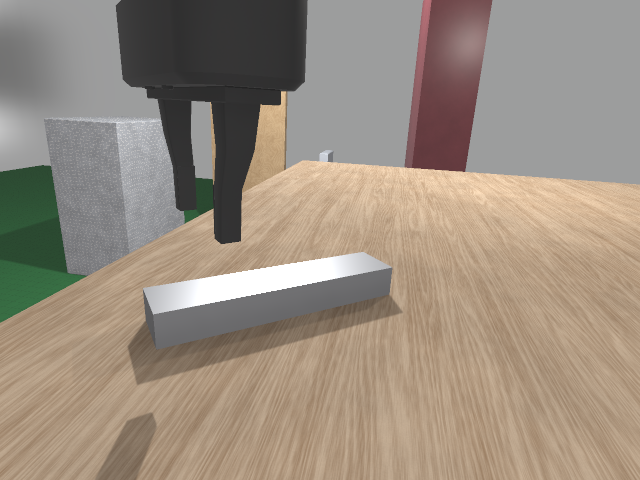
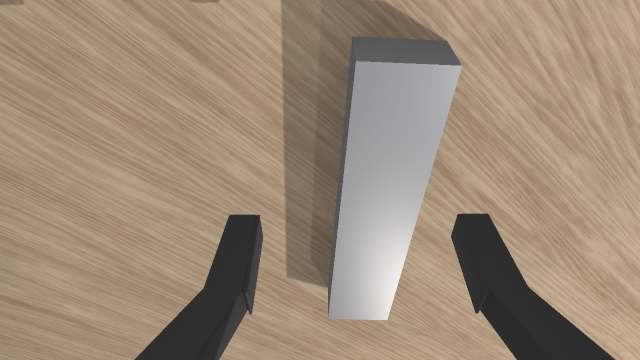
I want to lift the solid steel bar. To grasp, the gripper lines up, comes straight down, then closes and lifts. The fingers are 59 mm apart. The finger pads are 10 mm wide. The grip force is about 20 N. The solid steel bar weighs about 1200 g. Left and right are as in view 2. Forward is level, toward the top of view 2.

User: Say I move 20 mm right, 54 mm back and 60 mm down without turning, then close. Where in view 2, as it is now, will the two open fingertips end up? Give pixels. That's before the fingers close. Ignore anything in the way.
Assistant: (325, 211) and (441, 211)

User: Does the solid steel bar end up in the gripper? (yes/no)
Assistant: yes
